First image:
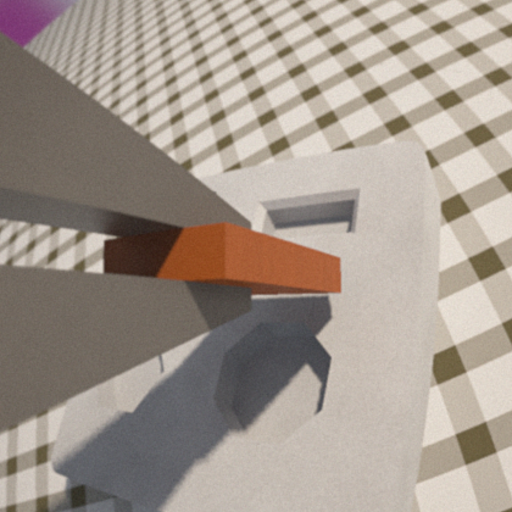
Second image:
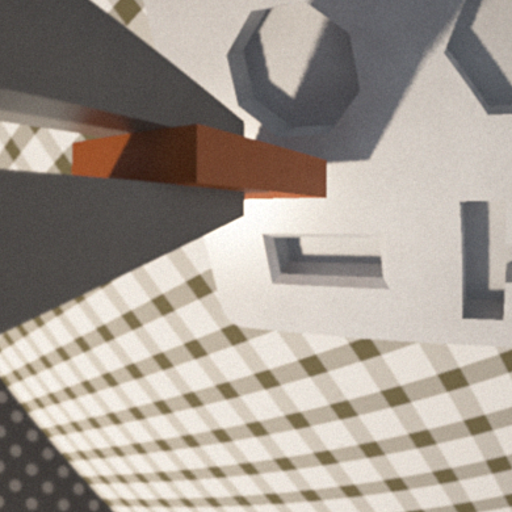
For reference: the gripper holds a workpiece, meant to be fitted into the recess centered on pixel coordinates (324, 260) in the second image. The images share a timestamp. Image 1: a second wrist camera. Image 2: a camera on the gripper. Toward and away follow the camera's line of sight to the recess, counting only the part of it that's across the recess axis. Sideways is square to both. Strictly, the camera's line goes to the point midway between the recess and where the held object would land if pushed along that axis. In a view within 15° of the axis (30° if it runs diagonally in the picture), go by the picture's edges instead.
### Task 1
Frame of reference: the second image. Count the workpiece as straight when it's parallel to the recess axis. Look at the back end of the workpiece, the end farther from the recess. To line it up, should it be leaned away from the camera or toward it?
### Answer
Away

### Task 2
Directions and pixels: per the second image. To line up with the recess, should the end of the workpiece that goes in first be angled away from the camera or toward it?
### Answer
toward

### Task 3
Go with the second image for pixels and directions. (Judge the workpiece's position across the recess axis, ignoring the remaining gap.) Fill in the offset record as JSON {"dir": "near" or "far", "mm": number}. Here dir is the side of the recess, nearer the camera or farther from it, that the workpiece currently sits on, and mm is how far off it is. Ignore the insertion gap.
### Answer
{"dir": "near", "mm": 11.8}

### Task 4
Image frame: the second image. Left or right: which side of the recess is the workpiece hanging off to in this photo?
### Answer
left

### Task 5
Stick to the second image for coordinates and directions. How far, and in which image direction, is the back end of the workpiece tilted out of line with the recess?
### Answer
18° to the left

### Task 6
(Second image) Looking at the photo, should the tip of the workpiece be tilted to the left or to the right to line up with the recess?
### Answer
To the left.
